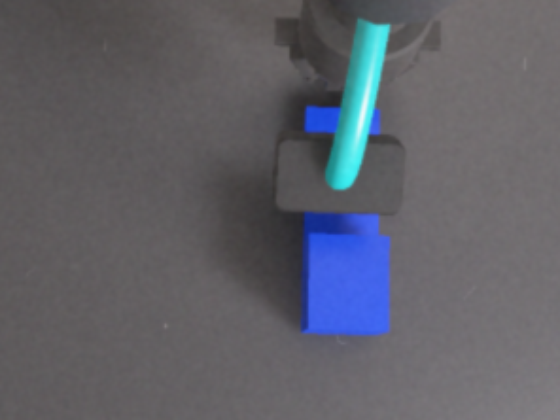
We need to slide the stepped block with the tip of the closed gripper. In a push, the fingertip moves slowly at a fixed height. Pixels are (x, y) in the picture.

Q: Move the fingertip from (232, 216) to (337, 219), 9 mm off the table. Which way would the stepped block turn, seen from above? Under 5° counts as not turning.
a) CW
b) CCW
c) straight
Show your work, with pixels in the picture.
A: In the picture, it goes mostly right.
The center of mass is at (342, 254).
The push's line passes above the center of mass.
Pushing right, above the center of mass, turns it clockwise.
Answer: a
